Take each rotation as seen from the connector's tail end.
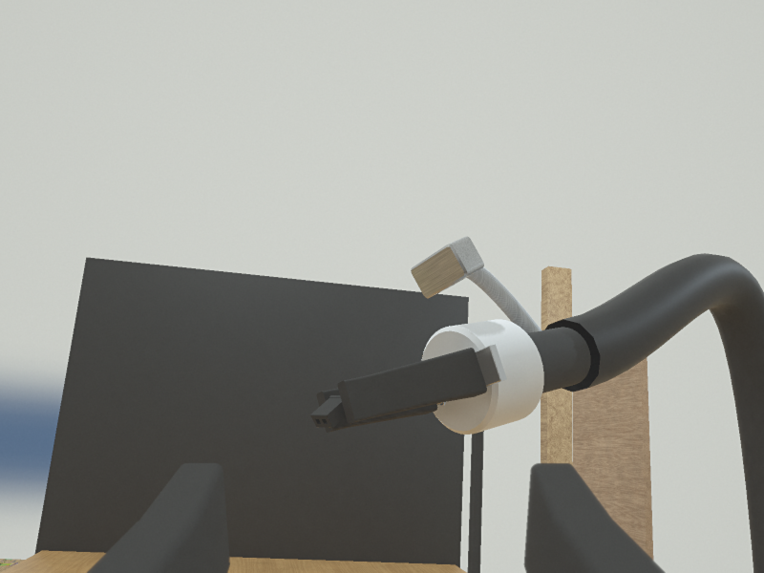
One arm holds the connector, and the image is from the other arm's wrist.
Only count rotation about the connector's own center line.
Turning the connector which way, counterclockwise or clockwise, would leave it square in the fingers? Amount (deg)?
16° clockwise
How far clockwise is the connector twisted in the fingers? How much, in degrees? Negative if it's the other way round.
-16
